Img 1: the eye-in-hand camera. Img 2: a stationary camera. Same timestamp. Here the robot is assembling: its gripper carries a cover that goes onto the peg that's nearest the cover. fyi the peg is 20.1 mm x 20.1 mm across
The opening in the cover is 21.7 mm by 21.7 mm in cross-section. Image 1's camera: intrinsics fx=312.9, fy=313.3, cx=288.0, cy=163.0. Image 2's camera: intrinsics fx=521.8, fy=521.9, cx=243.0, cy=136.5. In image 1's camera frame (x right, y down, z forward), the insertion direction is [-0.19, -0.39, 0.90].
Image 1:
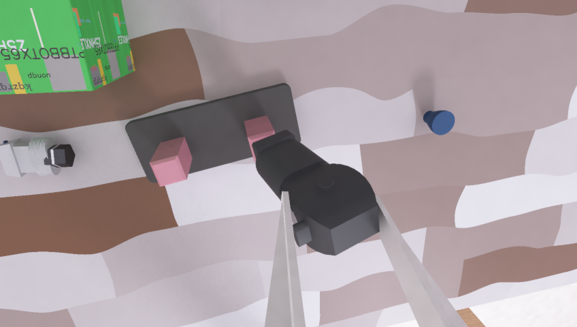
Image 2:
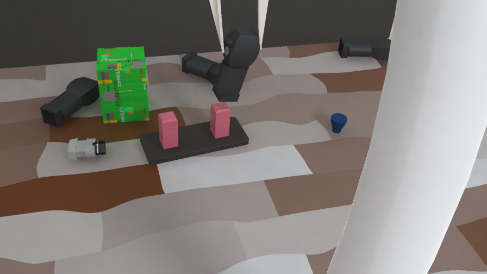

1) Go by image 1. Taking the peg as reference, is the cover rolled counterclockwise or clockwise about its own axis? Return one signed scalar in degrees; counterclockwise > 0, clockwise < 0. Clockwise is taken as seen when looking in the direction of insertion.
2
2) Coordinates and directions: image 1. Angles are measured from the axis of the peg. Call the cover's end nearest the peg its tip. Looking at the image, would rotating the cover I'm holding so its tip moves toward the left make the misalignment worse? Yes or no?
Yes
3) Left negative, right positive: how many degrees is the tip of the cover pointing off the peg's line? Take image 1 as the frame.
-13°
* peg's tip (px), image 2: x=220, y=106
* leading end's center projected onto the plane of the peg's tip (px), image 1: x=271, y=145
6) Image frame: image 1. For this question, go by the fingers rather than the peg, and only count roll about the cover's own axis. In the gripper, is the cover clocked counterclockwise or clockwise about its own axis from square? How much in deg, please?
counterclockwise, 19°
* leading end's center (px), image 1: x=274, y=153
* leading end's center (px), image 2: x=224, y=95
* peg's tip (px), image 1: x=264, y=146
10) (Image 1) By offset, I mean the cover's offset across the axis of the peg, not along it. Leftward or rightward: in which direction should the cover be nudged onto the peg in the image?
Leftward
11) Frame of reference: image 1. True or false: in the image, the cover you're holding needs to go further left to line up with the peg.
True
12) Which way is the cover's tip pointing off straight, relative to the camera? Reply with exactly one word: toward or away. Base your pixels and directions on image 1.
toward
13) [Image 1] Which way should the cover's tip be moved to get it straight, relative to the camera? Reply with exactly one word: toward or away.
away
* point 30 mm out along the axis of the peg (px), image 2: x=221, y=87
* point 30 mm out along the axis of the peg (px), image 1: x=269, y=162
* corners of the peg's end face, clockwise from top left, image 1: x=251, y=139, x=272, y=134, x=277, y=153, x=256, y=159
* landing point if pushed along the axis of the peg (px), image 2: x=224, y=105
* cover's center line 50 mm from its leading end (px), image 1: x=308, y=185
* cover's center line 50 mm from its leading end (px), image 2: x=235, y=63
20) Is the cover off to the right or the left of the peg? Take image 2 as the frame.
It's off to the right.
